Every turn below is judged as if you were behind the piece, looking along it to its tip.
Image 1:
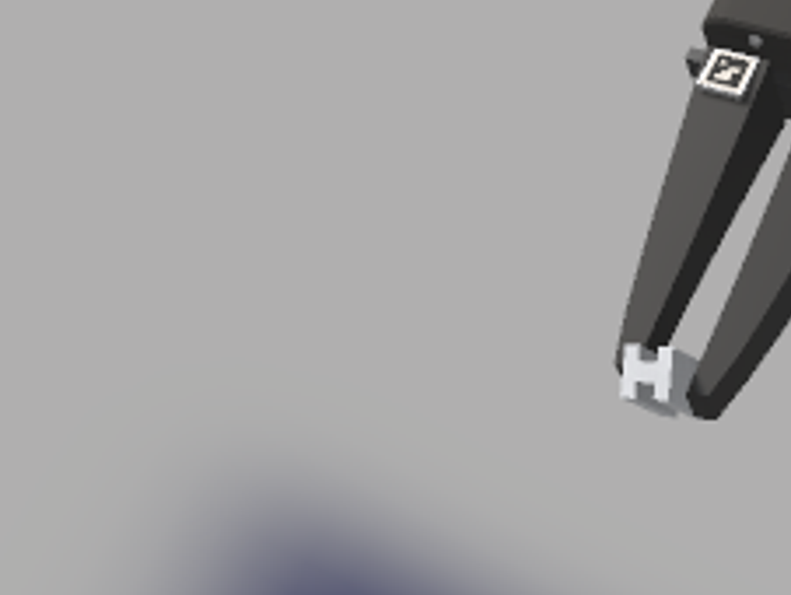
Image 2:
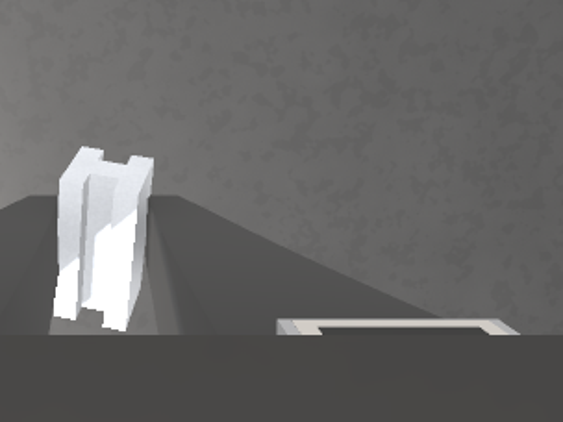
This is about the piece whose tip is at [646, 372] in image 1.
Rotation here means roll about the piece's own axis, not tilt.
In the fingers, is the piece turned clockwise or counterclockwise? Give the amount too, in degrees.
Clockwise, 15 degrees
